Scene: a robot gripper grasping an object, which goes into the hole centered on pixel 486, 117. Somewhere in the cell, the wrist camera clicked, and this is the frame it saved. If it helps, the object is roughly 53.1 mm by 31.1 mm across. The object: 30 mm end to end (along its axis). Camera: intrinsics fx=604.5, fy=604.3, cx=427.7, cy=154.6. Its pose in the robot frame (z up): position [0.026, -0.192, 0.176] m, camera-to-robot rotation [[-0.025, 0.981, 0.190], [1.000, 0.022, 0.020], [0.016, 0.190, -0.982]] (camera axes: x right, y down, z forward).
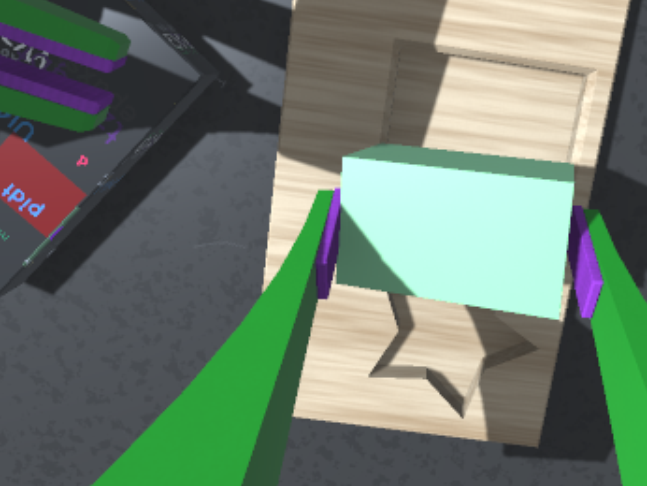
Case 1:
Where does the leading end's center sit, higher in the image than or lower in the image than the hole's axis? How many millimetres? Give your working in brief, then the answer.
Leading end at (469, 208), hole at (486, 117)
Gap along the axis ≈ 9.7 mm
Pushed straight in, it lands at (467, 199)
Its miss has a component of 82.0 px toward the bottom of the picture
Scale that way ≈ 3.4 px/mm
Offset = 82.0 / 3.4 = 24.1 mm
Answer: 24.1 mm lower

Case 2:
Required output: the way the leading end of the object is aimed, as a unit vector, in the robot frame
[0.06, 0.25, -0.97]

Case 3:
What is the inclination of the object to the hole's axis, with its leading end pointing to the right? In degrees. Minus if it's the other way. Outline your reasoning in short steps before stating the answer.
Leading end at (469, 208)
30 mm back along its center line: (448, 236)
If it were straight, that would be at (480, 245)
The difference has a component of 32.5 px to the left
At about 4.38 px/mm, that's 32.5 / 4.38 = 7.4 mm
Its back end leans asin(7.4 / 30) = 14° that way, so its leading end points to the right
Answer: 14

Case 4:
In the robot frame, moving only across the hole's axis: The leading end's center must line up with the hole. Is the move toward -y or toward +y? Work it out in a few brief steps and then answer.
Move to the right ≈ 5.2 mm, along [-0.03, 1.00, 0.00]
Move toward the bottom of the picture ≈ -24.1 mm, along [1.00, 0.03, 0.00]
y: 5.2 × 1.0 + -24.1 × 0.03 = 4.5 mm
Answer: +y

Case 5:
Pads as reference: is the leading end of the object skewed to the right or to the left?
right

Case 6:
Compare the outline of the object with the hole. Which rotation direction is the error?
Counterclockwise

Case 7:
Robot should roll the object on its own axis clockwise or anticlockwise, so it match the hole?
clockwise

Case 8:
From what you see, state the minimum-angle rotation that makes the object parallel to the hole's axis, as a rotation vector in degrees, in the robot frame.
[-14, 3, 0]

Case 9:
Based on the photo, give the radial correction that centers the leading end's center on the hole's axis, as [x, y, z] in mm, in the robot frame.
[-24.3, 4.6, 0.0]
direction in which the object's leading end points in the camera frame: [0.23, -0.12, 0.96]
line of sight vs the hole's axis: 10°
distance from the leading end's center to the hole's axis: 24.7 mm
